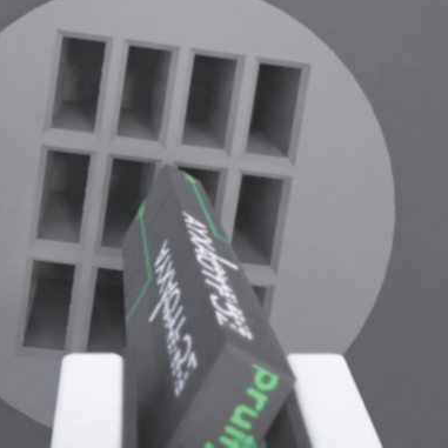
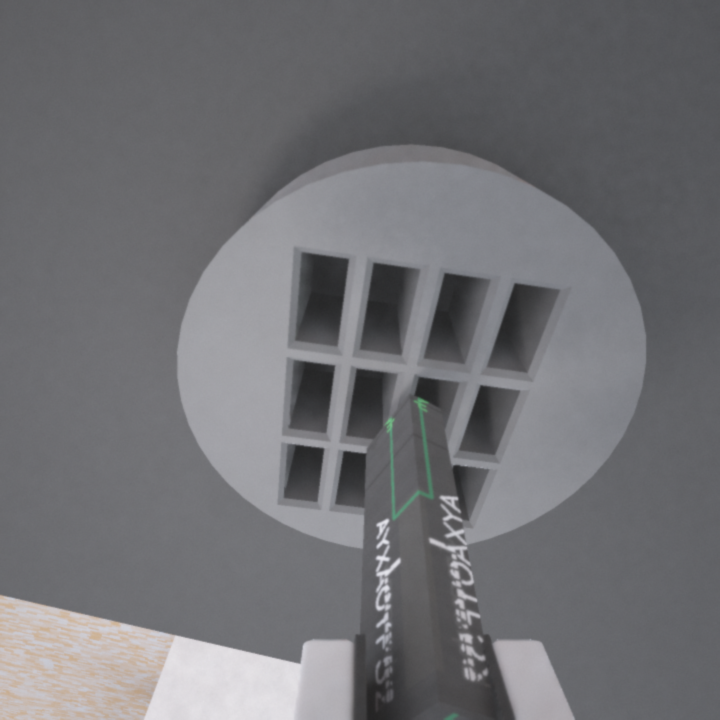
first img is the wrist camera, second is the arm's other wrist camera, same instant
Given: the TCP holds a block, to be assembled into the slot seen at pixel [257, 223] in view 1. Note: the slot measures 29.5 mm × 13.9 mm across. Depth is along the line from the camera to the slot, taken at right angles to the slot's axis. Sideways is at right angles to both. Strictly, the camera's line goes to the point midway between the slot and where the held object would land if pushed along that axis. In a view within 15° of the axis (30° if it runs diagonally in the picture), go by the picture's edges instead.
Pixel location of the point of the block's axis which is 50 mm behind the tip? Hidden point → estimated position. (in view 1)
(183, 304)
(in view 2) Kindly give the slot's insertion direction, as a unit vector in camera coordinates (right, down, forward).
[0.03, -0.51, 0.86]
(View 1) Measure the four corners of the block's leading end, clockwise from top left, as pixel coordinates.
(166, 165), (196, 181), (155, 254), (124, 238)
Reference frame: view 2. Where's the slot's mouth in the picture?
(310, 401)
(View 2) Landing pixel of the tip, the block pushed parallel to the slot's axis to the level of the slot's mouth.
(401, 419)
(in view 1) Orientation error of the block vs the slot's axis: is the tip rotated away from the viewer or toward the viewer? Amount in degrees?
away, 1 degree
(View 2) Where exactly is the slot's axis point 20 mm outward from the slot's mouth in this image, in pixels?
(301, 440)
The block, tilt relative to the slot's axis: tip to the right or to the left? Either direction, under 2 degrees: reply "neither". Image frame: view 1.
neither
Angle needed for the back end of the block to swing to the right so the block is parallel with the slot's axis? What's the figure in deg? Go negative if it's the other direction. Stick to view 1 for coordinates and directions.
-1
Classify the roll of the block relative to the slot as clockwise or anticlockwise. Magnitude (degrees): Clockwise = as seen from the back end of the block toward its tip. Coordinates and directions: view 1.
clockwise, 21 degrees
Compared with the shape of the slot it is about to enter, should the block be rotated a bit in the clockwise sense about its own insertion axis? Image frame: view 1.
No
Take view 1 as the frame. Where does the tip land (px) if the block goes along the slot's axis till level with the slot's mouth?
(159, 203)
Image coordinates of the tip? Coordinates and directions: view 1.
(160, 210)
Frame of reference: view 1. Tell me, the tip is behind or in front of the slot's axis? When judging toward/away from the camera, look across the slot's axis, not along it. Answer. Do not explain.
in front
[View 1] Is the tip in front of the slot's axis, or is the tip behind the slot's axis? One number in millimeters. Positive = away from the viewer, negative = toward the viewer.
-18.7
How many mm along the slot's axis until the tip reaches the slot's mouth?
4.7 mm
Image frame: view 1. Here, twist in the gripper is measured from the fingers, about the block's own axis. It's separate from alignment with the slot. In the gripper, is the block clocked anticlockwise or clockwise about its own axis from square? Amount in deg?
clockwise, 29 degrees
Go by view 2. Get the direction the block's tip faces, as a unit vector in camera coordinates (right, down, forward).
[0.04, -0.53, 0.85]
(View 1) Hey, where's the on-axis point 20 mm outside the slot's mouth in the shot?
(277, 254)
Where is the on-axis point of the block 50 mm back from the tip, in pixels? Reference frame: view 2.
(411, 561)
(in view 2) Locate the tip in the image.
(402, 428)
